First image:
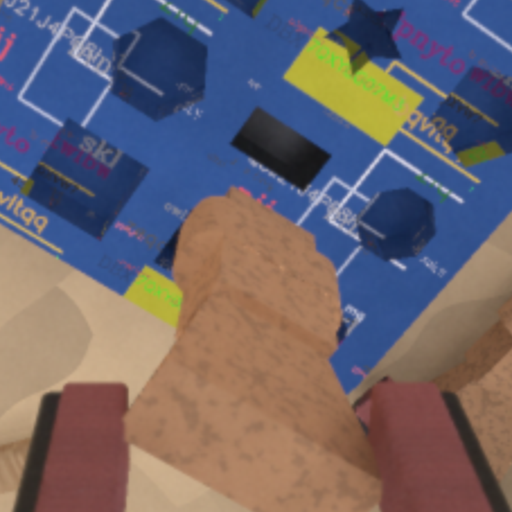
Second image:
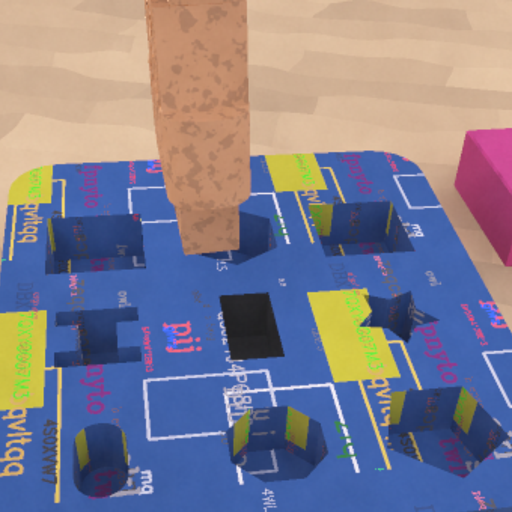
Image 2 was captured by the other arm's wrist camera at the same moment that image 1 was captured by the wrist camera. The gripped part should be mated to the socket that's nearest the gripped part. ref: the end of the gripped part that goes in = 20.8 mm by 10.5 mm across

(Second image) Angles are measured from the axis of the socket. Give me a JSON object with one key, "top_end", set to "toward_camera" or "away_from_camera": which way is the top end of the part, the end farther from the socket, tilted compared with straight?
{"top_end": "away_from_camera"}

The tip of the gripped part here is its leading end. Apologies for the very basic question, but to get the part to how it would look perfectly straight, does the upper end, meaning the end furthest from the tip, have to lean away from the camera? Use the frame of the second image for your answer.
No

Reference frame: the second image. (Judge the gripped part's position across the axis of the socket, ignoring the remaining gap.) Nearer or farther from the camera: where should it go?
farther

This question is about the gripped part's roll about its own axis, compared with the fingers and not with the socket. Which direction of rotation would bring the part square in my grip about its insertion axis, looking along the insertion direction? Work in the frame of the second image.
Counterclockwise

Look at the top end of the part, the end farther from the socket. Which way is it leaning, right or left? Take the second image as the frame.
Left

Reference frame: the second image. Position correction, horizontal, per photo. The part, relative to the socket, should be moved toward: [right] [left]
Right

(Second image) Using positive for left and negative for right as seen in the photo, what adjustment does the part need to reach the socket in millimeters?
-9.8 mm

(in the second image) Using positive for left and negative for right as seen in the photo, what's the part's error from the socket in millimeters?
+9.8 mm
